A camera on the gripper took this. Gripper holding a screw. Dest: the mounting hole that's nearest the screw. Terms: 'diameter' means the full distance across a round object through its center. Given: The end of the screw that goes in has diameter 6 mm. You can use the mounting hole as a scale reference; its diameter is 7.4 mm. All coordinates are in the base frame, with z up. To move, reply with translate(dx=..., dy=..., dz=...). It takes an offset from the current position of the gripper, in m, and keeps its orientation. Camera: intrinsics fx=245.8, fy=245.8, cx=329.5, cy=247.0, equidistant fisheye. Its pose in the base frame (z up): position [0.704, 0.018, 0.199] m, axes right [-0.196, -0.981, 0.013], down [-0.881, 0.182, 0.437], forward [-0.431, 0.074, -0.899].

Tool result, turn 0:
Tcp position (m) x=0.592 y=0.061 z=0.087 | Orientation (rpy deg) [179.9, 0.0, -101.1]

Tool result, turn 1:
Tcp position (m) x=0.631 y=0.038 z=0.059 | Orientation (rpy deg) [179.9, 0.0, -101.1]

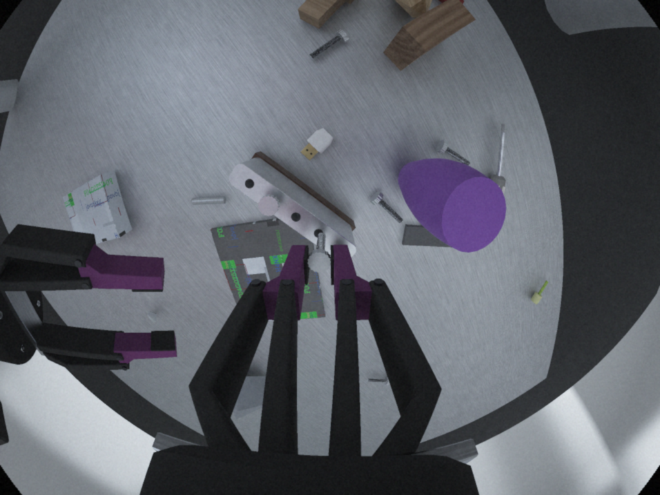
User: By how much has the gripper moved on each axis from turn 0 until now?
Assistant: x=0.039 y=-0.023 z=-0.028
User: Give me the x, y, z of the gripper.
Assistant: x=0.631 y=0.038 z=0.059
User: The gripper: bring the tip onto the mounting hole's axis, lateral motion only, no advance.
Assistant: translate(dx=0.001, dy=0.003, dz=0.000)
